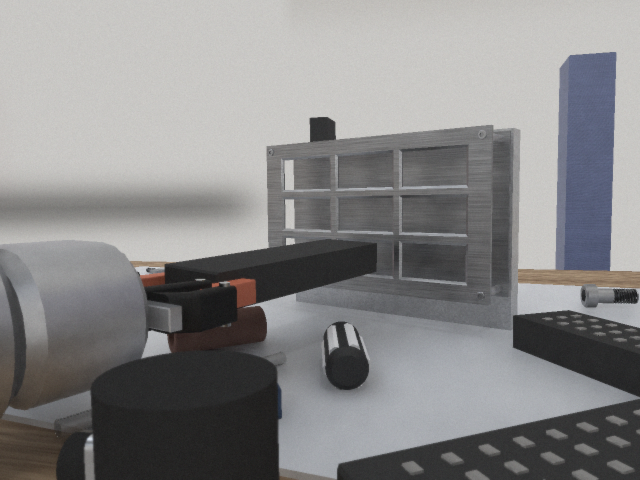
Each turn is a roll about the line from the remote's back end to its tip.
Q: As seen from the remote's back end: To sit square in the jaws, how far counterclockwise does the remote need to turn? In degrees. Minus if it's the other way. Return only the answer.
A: +2.0

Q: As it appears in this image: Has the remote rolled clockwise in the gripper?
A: yes
